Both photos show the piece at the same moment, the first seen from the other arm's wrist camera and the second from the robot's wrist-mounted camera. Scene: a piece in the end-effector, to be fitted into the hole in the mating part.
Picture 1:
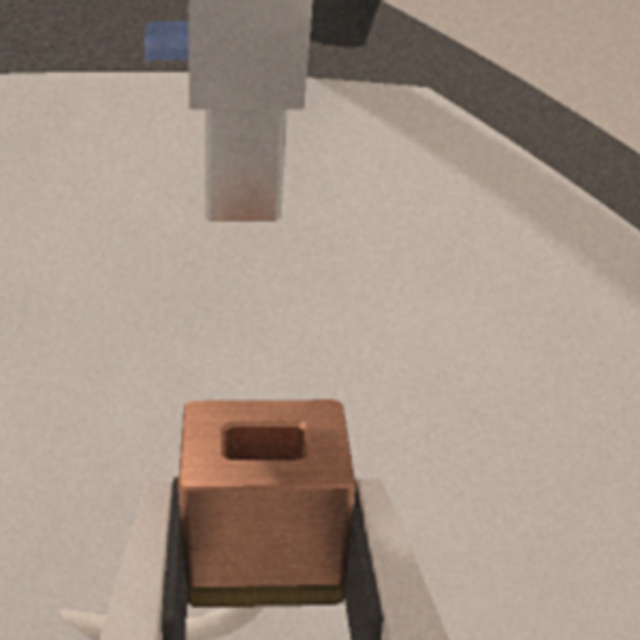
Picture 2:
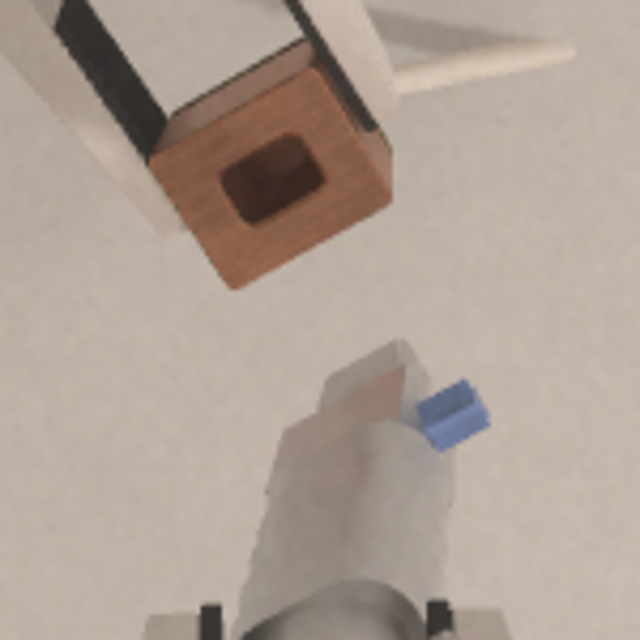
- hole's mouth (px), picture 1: (265, 440)
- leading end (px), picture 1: (242, 210)
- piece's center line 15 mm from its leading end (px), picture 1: (245, 110)
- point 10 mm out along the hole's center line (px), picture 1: (266, 378)
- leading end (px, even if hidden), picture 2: (378, 383)
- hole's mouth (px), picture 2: (270, 181)
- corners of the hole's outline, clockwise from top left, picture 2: (214, 178), (294, 131), (327, 185), (247, 230)
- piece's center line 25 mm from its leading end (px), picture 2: (364, 464)
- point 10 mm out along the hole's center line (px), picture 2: (266, 205)
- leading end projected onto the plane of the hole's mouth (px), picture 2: (378, 306)
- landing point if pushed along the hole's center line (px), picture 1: (242, 359)
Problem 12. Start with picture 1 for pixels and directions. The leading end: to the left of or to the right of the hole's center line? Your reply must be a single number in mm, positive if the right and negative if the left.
-3
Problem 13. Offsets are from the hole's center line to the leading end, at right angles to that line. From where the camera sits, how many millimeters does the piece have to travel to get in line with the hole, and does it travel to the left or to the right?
3 mm, to the right
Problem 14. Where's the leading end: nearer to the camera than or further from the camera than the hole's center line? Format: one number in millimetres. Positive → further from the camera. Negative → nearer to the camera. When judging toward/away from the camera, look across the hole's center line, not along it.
20
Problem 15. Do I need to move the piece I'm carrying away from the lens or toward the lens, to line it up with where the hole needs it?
I need to move it toward the lens.
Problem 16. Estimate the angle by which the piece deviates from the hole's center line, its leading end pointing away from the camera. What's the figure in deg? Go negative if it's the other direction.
5
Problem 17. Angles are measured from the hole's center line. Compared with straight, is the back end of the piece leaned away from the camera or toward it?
Toward the camera
